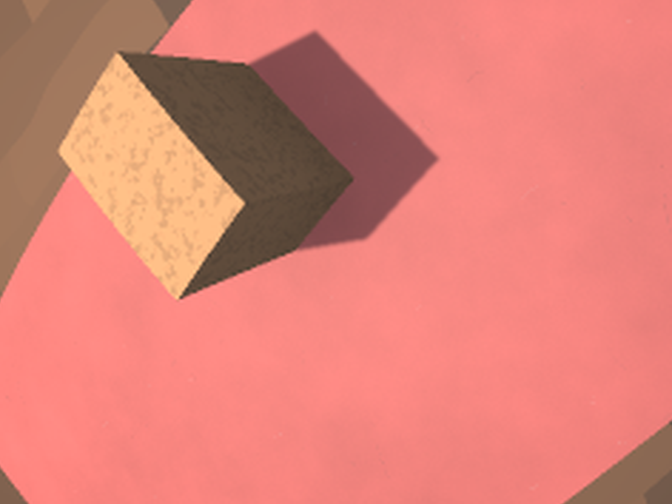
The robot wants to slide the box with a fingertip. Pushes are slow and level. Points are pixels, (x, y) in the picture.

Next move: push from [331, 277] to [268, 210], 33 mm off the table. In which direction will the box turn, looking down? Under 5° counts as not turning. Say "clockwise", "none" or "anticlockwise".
none
